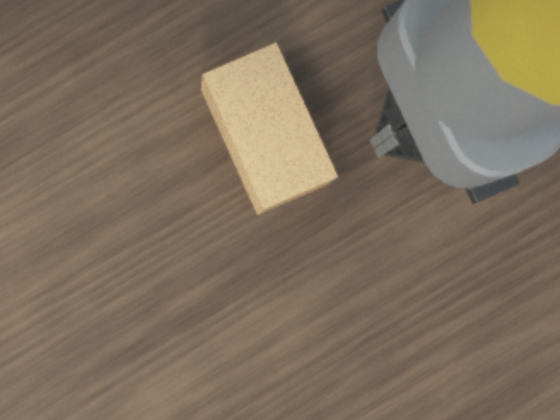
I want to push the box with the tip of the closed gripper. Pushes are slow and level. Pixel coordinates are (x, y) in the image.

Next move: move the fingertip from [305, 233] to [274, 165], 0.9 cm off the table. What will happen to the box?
It slides along with almost no turn.
